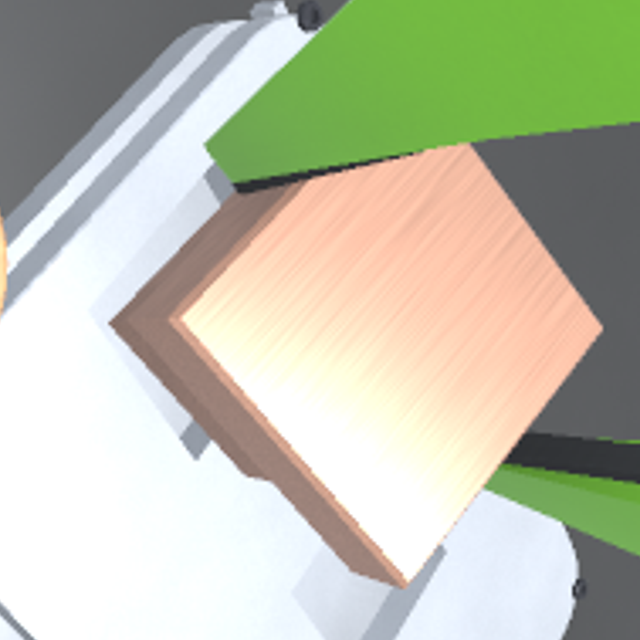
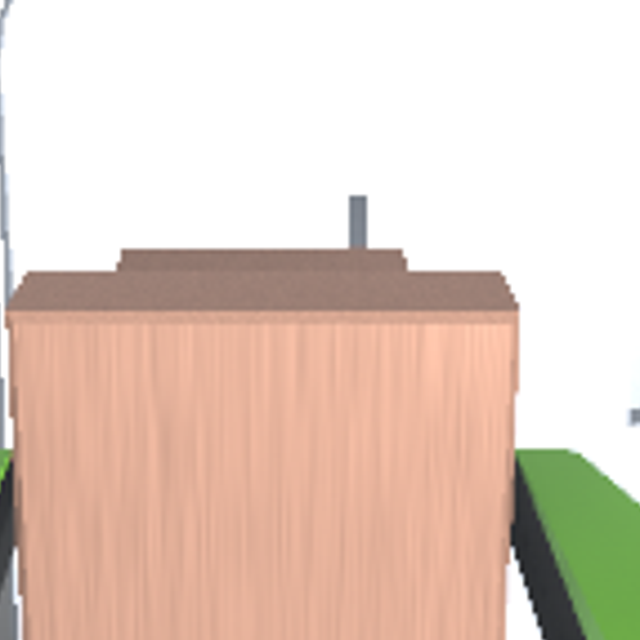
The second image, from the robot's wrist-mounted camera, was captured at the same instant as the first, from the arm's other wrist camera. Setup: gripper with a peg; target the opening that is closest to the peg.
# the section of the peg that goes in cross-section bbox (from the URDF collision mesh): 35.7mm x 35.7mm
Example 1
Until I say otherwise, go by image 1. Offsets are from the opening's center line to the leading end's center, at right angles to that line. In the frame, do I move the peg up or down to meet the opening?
up
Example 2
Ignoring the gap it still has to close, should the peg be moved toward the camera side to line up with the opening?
No
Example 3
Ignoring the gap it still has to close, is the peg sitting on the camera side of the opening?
Yes
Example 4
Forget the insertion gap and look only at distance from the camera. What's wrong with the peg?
Too close to the camera.
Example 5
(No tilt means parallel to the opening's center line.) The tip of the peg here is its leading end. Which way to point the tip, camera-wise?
Toward the camera.
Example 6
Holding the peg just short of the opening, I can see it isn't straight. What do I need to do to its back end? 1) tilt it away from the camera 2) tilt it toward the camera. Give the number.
1
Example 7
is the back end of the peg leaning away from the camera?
no
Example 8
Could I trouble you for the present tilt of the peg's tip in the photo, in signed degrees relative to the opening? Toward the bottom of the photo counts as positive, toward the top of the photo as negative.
+5°
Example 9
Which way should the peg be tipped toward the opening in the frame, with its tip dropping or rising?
rising
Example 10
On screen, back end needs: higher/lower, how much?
Lower, 5°
